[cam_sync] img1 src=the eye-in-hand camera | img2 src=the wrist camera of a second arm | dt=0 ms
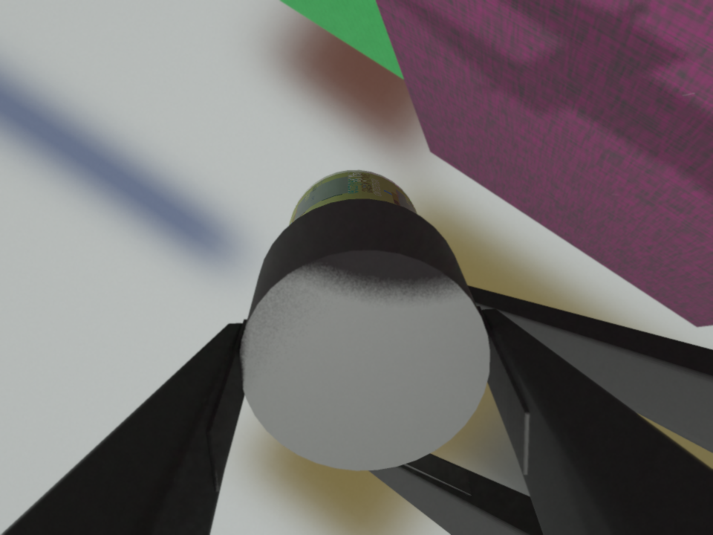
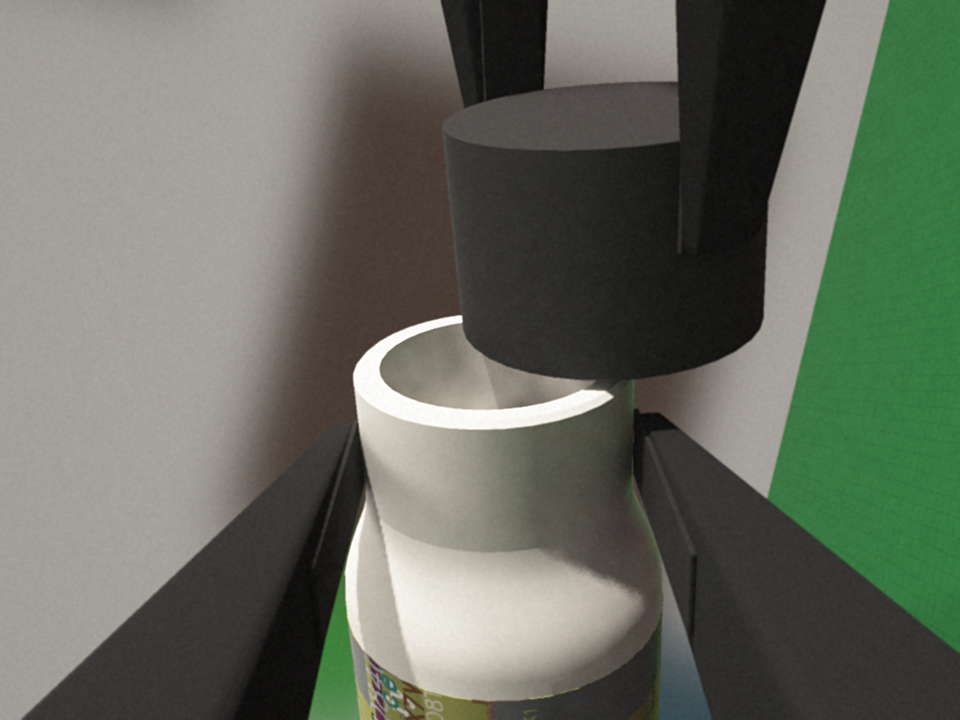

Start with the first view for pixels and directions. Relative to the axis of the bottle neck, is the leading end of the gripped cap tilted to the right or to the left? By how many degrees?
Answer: 0.5 degrees left
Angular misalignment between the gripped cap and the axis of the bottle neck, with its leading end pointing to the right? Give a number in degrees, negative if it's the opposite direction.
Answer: -0.5
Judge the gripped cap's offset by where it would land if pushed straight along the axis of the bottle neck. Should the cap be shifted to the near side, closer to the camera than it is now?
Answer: No
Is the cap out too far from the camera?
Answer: No
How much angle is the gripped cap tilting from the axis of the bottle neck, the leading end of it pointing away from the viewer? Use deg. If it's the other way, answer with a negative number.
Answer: -2.8
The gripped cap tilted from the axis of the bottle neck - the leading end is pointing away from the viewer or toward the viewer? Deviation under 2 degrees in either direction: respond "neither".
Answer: Toward
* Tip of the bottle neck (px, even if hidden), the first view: (360, 375)
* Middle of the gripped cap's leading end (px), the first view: (359, 297)
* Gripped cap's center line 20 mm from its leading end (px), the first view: (363, 340)
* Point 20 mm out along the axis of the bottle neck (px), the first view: (362, 421)
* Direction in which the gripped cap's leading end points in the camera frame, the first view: [-0.03, -0.37, 0.93]
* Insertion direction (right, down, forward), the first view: [-0.01, -0.33, 0.94]
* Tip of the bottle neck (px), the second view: (493, 359)
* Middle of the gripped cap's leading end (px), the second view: (609, 315)
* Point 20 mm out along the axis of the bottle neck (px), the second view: (486, 222)
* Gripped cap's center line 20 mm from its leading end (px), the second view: (605, 184)
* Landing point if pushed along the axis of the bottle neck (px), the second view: (609, 329)
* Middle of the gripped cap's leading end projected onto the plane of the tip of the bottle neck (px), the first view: (359, 293)
